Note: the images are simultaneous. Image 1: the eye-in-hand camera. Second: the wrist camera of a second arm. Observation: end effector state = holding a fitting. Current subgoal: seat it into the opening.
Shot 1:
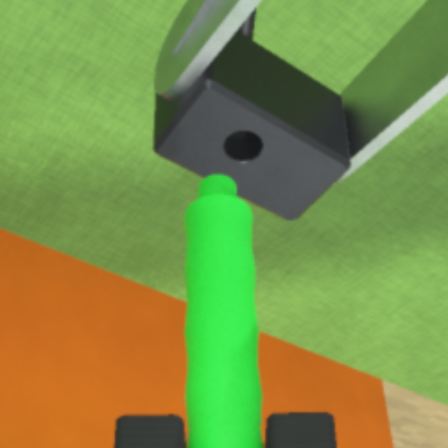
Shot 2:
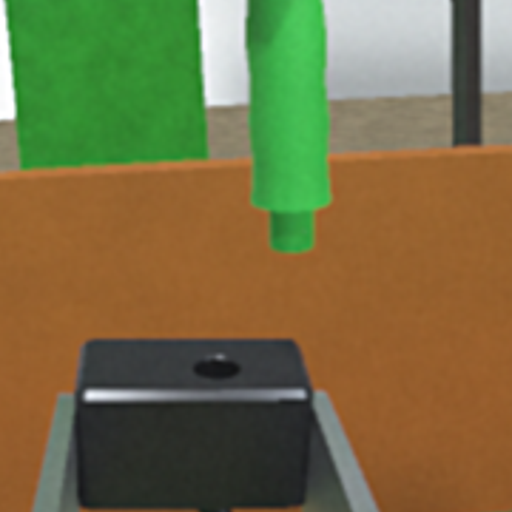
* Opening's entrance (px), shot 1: (243, 146)
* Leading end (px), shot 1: (217, 187)
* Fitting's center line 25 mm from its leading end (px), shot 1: (220, 303)
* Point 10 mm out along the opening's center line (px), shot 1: (244, 181)
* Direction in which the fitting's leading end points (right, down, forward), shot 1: [-0.03, -0.89, 0.46]
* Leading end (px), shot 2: (291, 246)
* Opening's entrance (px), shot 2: (216, 367)
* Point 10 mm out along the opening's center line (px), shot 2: (218, 311)
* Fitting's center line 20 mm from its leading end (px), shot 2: (288, 113)
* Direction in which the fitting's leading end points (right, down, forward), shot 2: [0.06, 0.97, 0.25]
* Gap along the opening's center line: 2.27 cm
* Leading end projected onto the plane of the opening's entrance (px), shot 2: (284, 383)
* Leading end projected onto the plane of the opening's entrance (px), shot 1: (216, 103)

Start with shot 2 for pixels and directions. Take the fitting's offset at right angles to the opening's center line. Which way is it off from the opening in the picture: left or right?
Right

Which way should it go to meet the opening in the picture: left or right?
Left

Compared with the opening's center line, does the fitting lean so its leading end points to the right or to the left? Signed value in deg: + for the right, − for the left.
3

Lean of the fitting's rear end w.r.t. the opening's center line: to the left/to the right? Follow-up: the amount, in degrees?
3° left

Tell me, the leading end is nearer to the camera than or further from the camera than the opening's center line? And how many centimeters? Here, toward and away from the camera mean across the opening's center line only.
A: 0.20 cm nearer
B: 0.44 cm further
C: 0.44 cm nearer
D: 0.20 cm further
C

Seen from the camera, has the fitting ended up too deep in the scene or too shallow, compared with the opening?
Too shallow

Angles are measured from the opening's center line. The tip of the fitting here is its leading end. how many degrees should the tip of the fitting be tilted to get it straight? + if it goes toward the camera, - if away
-3°

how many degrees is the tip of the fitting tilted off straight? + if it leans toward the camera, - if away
+3°

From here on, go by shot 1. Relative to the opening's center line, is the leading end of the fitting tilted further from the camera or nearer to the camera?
Nearer

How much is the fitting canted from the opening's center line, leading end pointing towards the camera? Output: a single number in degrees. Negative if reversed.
4

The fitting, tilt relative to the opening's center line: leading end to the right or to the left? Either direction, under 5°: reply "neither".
neither

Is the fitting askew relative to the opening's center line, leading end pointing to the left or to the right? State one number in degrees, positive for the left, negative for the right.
1
